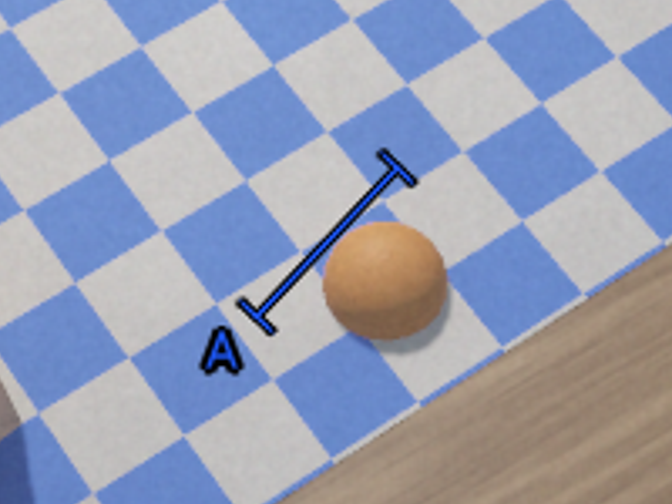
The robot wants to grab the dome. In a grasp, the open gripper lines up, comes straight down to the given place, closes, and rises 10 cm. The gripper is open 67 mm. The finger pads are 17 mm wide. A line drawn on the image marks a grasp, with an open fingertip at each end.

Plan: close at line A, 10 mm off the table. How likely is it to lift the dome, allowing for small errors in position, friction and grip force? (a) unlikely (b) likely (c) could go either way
a
